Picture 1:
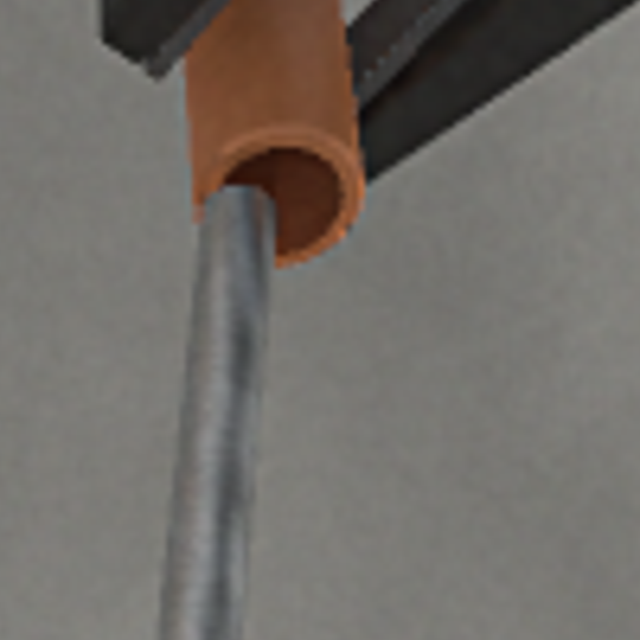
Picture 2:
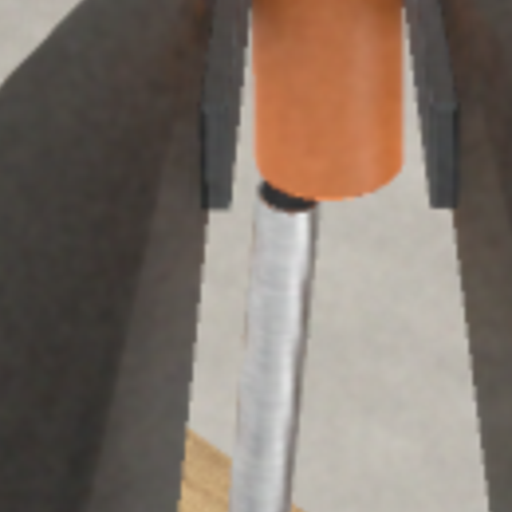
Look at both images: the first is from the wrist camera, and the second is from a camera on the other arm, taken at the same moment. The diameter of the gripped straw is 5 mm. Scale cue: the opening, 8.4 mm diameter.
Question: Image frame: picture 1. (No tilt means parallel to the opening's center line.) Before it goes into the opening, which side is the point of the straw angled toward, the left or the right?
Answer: It's angled toward the right.
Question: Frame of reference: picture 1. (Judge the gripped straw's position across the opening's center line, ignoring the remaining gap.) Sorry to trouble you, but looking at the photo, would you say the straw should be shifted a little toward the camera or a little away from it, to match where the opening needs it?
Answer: away
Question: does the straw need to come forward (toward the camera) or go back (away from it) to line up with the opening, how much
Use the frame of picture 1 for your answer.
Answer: back, 1.7 mm
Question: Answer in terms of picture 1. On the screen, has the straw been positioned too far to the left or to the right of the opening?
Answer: It has been positioned too far to the left.
